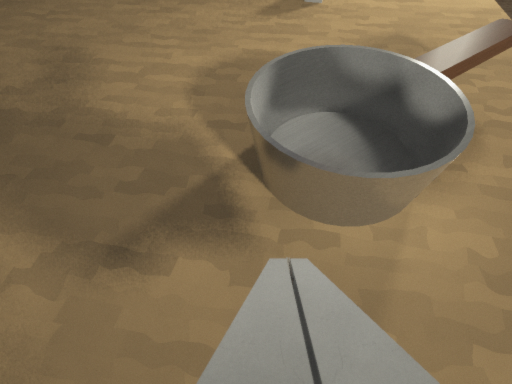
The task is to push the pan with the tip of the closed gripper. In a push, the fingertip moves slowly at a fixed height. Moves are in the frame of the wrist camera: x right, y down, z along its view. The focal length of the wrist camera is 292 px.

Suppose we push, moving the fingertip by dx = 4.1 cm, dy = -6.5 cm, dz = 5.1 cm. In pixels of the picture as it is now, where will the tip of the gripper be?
(349, 128)

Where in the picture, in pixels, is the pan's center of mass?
(351, 134)

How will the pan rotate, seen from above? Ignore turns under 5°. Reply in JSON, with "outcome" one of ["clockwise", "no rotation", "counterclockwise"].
{"outcome": "no rotation"}

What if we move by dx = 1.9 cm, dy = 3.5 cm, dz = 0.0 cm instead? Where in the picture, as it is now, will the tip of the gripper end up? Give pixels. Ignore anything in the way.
(333, 348)

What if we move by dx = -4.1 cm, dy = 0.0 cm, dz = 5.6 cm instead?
(208, 239)
